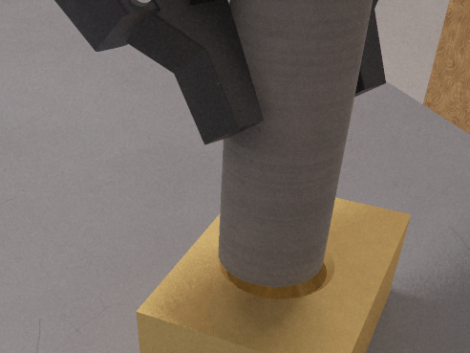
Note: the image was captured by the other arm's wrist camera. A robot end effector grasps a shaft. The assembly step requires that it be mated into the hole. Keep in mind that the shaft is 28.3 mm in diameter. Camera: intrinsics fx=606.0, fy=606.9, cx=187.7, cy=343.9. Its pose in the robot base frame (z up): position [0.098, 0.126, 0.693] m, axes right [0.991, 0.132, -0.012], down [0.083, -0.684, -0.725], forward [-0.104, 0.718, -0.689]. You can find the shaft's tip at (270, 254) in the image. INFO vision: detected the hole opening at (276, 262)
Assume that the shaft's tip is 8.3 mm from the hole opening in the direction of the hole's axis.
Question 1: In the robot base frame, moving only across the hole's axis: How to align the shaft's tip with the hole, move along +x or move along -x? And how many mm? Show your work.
Move right ≈ 1.9 mm, along [1.00, -0.03, 0.00]
Move farther from the camera ≈ 8.3 mm, along [0.03, 1.00, 0.00]
x: 1.9 × 1.0 + 8.3 × 0.03 = 2.1 mm
Answer: +x, 2.1 mm
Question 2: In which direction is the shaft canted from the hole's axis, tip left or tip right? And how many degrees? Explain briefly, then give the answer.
Tip at (270, 254)
50 mm back along its center line: (292, 60)
If it were straight, that would be at (289, 61)
The difference has a component of 3.3 px right
At about 4.71 px/mm, that's 3.3 / 4.71 = 0.7 mm
Its top leans asin(0.7 / 50) = 1° that way, so its tip points left
Answer: left, 1°
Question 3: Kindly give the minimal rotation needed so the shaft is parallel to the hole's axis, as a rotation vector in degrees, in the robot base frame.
[1, -1, 0]
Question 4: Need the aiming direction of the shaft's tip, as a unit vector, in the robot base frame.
[-0.01, -0.01, -1.00]
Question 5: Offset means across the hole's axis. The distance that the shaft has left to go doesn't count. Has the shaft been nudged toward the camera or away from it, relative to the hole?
Toward it
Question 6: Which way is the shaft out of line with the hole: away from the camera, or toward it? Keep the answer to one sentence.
It is out of line toward the camera.
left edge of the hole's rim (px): (226, 258)
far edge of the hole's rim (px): (279, 234)
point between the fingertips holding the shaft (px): (296, 113)
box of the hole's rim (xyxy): [226, 234, 327, 294]
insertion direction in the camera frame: [0.01, 0.73, 0.69]
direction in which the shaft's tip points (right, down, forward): [0.00, 0.73, 0.68]
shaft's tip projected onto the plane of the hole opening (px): (268, 279)
